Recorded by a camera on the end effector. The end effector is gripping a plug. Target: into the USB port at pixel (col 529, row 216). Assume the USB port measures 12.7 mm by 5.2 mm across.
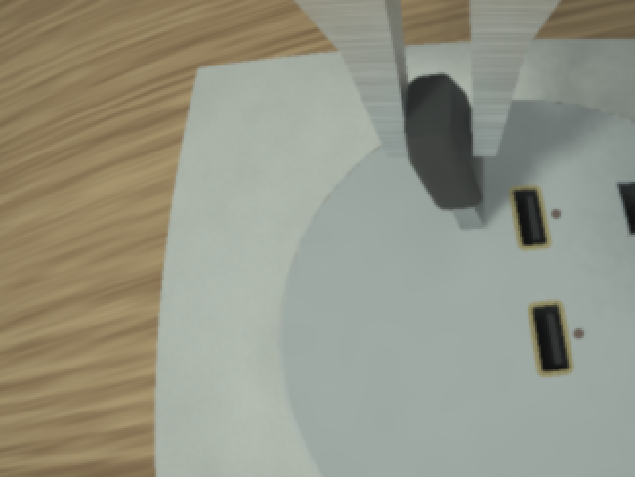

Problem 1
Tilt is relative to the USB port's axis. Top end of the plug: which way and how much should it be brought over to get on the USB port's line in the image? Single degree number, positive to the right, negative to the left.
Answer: 14°
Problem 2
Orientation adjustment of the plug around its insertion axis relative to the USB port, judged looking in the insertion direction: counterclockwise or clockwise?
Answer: counterclockwise
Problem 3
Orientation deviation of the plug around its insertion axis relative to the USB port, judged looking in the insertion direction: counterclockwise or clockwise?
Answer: clockwise
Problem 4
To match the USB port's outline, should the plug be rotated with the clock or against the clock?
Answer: against
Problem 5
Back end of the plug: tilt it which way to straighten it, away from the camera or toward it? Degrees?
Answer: Away from the camera, 4°
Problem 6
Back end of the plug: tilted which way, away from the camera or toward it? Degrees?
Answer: Toward the camera, 4°
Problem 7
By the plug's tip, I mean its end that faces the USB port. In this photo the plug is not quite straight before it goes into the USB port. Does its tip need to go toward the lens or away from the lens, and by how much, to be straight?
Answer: Toward the lens, 4°
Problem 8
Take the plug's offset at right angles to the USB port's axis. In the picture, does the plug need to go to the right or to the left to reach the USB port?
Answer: It needs to go to the right.
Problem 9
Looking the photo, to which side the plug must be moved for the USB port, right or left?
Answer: Right
